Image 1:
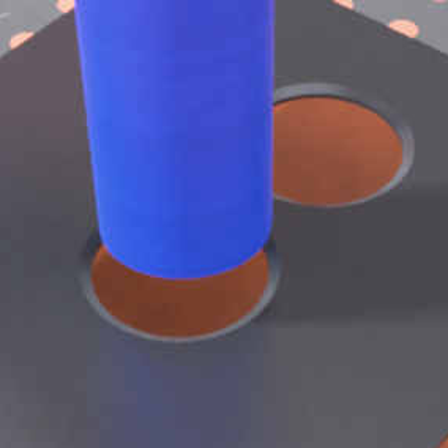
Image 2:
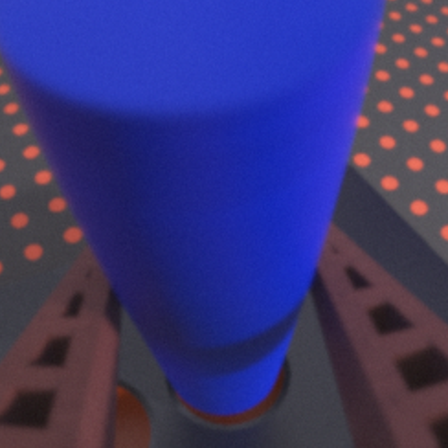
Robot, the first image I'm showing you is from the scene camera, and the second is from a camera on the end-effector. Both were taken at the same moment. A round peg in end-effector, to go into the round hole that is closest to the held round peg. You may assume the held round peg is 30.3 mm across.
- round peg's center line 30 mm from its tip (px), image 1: (178, 73)

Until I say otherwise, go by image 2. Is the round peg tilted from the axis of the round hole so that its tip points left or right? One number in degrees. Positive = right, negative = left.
1
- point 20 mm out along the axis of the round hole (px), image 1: (177, 183)
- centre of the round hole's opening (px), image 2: (228, 373)
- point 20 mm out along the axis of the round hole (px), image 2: (228, 352)
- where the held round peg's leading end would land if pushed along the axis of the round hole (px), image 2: (223, 374)

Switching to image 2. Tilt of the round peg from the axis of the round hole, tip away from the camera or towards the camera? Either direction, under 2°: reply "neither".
away

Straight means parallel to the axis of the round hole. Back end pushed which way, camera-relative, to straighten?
Away from the camera.
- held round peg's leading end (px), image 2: (223, 364)
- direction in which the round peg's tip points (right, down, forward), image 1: [0.03, 0.70, 0.71]
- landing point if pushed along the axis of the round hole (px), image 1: (186, 261)
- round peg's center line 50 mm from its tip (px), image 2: (217, 312)
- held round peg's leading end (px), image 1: (185, 222)

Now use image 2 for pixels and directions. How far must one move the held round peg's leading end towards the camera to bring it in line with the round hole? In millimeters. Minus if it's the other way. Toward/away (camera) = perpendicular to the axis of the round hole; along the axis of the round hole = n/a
-0.3
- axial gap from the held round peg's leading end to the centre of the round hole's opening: 10.0 mm
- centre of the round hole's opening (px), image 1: (179, 264)
